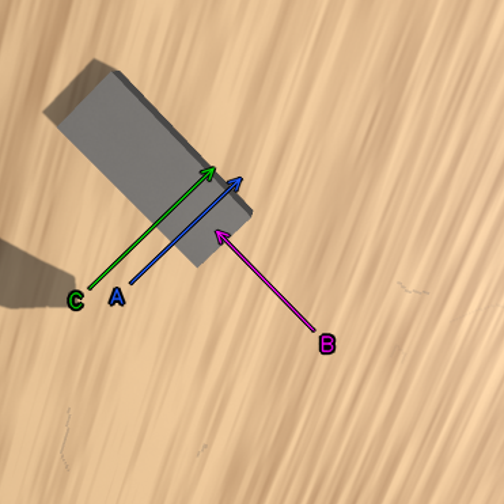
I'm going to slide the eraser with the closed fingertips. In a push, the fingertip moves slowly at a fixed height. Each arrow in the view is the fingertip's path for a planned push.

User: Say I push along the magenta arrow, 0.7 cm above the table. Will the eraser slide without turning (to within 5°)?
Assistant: Yes.
